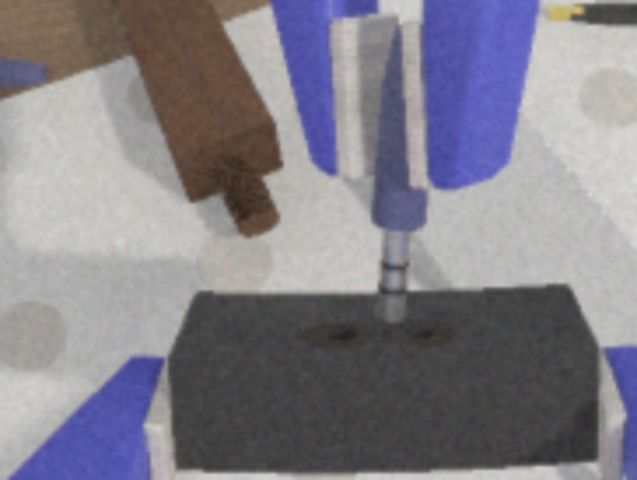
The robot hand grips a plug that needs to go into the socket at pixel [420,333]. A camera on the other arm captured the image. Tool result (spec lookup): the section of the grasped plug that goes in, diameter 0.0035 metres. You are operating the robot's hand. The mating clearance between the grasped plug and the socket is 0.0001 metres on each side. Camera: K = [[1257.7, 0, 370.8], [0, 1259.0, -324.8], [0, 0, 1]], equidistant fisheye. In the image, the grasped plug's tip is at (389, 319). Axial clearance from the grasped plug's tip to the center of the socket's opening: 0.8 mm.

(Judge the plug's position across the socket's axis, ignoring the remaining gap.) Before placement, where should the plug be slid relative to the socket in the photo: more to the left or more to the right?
It should be slid more to the right.
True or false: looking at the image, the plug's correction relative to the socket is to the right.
True
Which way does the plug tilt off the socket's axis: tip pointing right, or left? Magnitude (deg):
Left, 5 degrees
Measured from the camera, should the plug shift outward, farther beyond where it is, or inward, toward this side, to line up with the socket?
Inward
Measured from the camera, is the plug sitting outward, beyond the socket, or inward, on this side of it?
Outward
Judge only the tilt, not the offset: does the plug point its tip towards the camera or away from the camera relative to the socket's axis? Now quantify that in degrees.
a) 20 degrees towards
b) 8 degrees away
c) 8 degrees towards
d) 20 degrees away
b
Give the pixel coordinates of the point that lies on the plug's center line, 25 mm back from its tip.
(405, 137)
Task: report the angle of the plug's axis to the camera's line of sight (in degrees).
62 degrees
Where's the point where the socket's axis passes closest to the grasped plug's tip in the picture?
(420, 327)
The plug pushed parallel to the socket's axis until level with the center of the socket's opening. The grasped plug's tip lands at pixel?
(390, 324)
